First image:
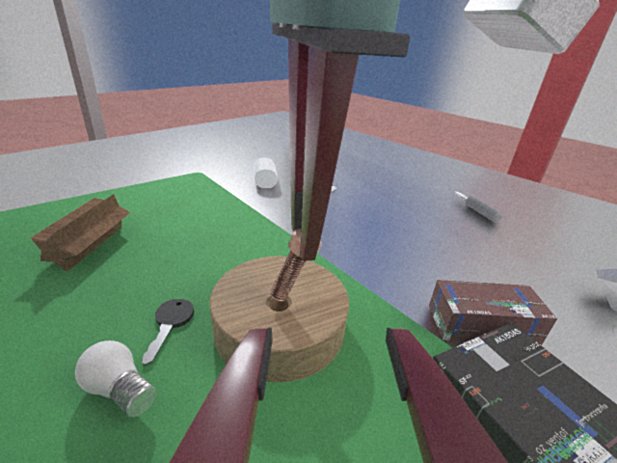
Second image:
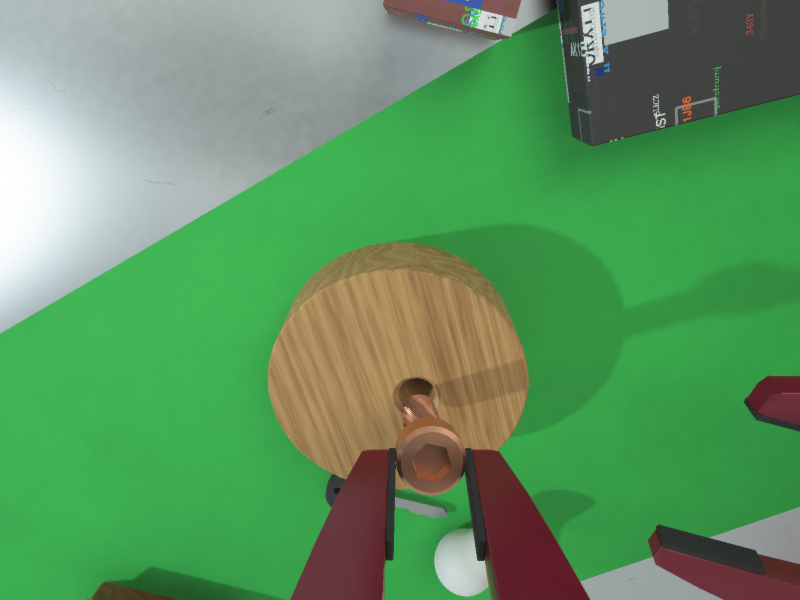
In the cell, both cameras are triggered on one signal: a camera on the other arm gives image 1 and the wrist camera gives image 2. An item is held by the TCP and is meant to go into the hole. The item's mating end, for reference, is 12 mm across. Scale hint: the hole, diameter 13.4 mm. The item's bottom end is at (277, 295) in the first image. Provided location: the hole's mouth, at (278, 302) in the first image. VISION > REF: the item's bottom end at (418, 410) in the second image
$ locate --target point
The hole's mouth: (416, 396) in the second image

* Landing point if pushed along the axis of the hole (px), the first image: (277, 302)
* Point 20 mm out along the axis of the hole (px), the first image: (279, 278)
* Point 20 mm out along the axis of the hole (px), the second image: (417, 432)
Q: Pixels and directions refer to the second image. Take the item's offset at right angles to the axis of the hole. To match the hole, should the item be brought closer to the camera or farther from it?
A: Closer
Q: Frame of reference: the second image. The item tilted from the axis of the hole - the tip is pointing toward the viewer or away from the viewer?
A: Away
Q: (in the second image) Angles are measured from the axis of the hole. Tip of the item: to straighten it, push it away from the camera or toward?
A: Toward
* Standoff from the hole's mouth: 6.8 mm
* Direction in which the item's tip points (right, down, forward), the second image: [-0.04, -0.08, 1.00]
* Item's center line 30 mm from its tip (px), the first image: (296, 260)
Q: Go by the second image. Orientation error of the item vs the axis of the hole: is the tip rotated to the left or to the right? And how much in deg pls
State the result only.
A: Left, 4 deg
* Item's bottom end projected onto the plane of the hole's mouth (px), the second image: (418, 398)
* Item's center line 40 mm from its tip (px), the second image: (429, 451)
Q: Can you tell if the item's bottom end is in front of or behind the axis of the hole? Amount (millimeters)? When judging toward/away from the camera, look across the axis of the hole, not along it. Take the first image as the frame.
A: In front, 0.6 mm
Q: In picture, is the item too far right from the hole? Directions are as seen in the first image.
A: No
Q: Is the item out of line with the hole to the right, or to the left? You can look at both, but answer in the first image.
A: left
